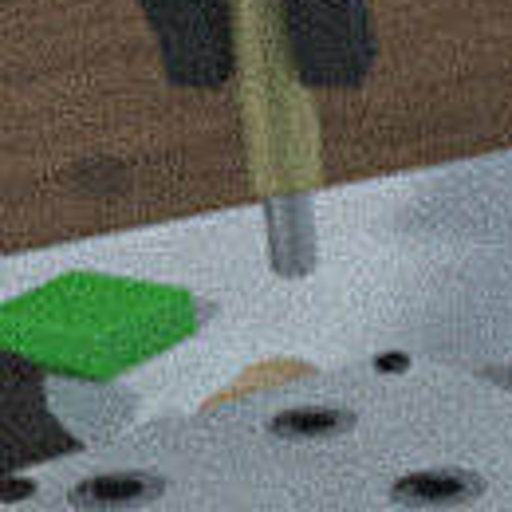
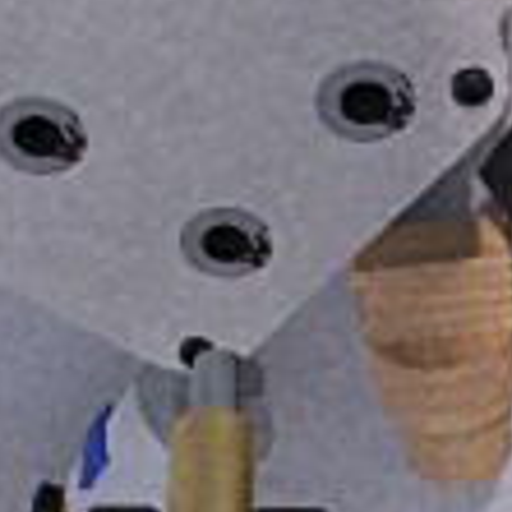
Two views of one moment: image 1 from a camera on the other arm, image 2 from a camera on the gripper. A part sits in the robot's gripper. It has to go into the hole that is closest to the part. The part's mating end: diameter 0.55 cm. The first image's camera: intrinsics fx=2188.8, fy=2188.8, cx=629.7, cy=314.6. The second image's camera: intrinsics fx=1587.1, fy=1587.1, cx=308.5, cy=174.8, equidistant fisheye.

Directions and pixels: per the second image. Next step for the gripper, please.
It's lined up and straight, so guide it straight in.
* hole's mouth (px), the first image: [312, 422]
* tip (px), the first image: [295, 273]
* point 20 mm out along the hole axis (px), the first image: [295, 265]
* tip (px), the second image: [219, 360]
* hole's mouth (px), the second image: [226, 243]
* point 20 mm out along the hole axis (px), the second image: [218, 367]
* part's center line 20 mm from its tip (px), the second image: [210, 504]
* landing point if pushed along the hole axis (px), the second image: [225, 242]
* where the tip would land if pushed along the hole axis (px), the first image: [312, 423]
